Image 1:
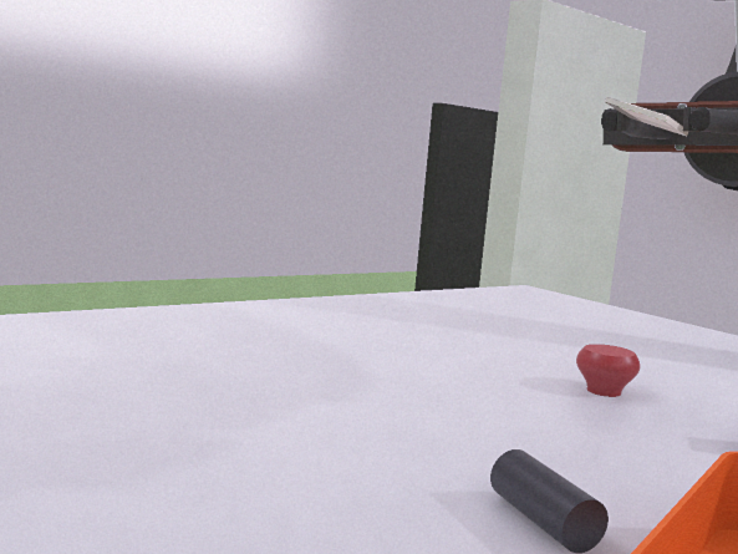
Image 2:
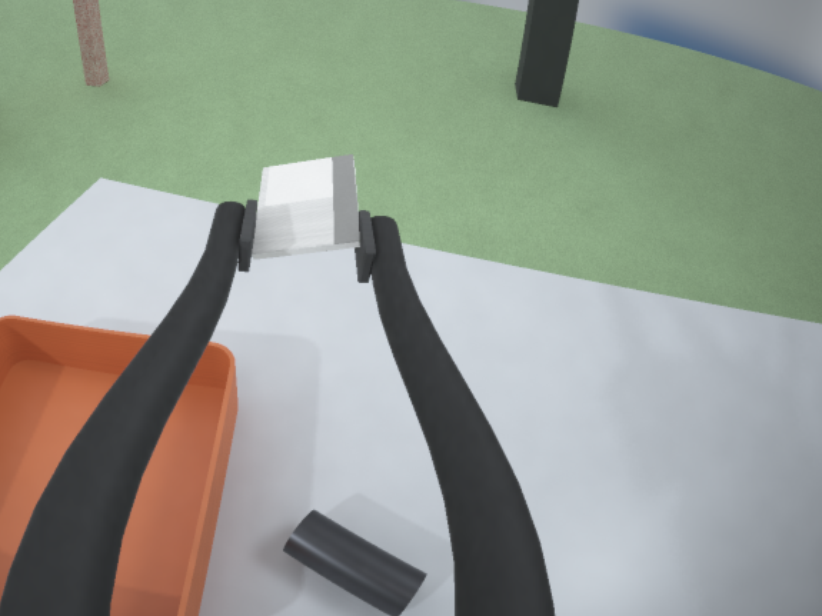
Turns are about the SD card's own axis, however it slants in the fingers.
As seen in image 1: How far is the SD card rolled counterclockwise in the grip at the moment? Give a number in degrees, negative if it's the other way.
-17

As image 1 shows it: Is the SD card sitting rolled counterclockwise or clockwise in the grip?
clockwise
